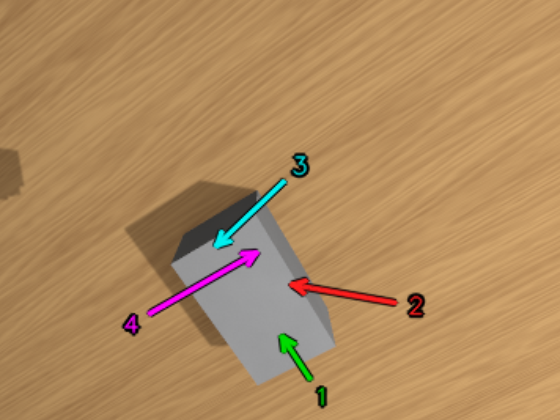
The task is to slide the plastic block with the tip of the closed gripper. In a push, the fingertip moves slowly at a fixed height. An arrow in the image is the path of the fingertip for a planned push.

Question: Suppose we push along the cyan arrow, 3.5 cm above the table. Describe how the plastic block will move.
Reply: It slides, and turns counterclockwise by about 25° (seen from above).
